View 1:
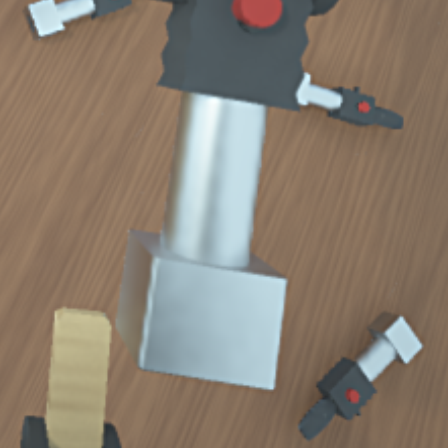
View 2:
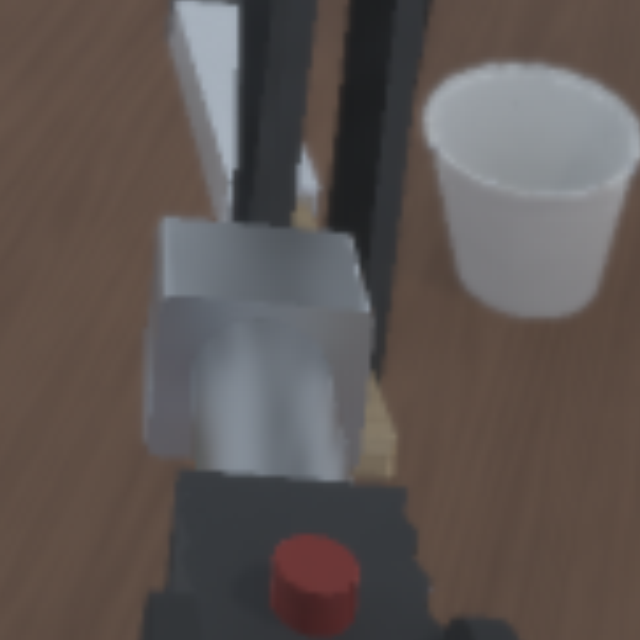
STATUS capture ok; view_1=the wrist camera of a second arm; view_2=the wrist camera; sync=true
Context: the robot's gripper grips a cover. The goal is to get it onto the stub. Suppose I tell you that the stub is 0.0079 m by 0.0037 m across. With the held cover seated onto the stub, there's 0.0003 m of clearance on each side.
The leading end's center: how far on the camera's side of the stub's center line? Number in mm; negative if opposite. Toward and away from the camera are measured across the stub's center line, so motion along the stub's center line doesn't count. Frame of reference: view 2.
17.9
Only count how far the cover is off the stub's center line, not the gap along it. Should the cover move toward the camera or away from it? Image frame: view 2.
away
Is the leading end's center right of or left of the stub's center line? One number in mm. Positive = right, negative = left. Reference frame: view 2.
-4.5
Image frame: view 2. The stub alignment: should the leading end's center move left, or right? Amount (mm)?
4.5 mm right
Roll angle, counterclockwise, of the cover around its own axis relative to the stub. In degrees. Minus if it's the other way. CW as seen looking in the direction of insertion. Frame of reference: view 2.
2
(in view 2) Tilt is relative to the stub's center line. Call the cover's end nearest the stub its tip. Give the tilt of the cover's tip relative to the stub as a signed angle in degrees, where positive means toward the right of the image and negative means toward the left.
+4°
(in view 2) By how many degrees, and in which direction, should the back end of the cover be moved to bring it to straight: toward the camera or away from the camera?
2°, away from the camera
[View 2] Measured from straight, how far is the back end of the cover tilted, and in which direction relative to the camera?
2°, toward the camera
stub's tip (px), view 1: [83, 312]
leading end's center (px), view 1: [189, 356]
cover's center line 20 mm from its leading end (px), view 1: [210, 200]
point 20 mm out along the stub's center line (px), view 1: [94, 176]
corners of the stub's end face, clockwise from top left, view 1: [62, 307], [102, 311], [104, 316], [63, 312]
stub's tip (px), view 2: [353, 462]
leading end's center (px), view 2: [248, 296]
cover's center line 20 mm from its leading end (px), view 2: [267, 434]
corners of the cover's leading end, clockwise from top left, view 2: [158, 214], [353, 231], [338, 378], [143, 362]
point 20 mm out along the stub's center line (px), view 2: [407, 623]
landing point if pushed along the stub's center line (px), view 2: [246, 291]
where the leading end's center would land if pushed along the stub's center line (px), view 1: [188, 364]
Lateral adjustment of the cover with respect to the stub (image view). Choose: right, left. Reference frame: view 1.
Left
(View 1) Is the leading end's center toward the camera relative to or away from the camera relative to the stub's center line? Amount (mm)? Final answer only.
11.0 mm toward
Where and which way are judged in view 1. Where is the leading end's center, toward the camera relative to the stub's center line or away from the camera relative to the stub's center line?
toward
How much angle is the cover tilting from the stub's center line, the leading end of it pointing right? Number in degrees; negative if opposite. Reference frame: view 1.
-4
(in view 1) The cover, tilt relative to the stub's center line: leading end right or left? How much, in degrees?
4° left
